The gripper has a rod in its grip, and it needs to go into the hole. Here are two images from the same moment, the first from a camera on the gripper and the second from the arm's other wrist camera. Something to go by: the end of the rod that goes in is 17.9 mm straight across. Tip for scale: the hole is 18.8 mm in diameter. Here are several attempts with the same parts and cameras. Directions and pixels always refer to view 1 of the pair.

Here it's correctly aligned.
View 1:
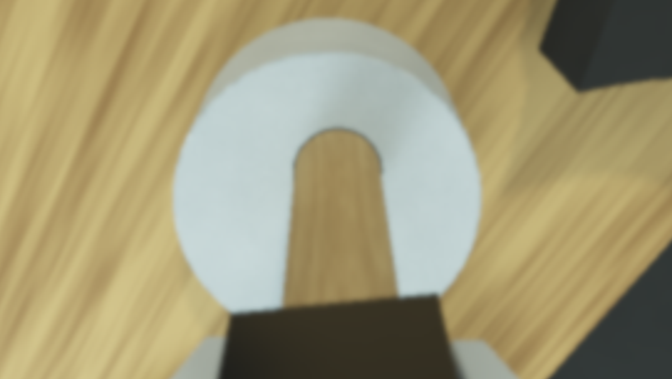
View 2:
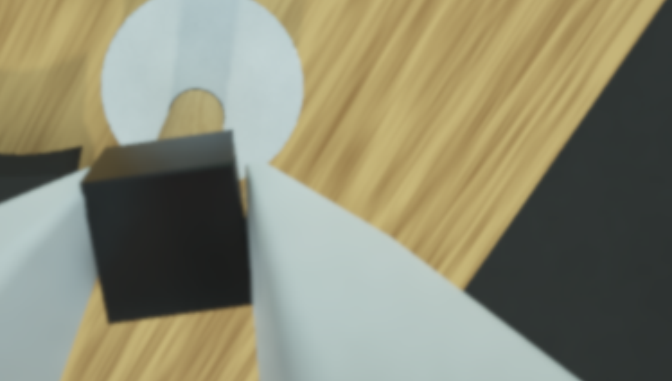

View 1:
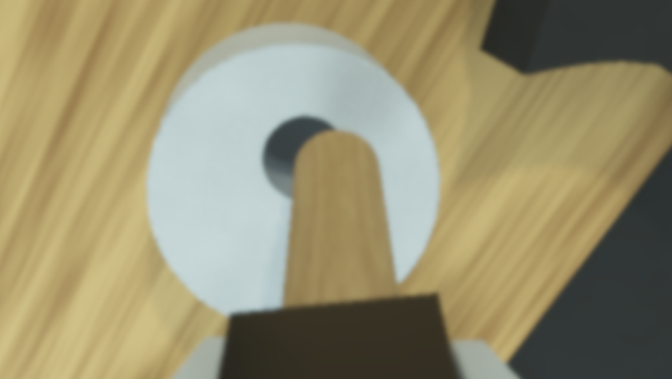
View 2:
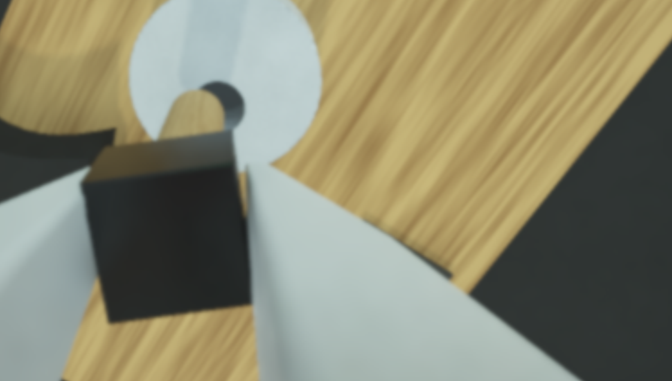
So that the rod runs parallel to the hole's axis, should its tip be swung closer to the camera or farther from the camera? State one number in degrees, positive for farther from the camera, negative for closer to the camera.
+2
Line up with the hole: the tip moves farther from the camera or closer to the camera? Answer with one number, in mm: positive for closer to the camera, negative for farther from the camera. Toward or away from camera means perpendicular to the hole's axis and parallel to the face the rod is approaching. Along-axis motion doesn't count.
+2
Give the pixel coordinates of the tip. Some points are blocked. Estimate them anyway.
(337, 172)
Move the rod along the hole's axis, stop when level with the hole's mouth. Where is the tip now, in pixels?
(331, 158)
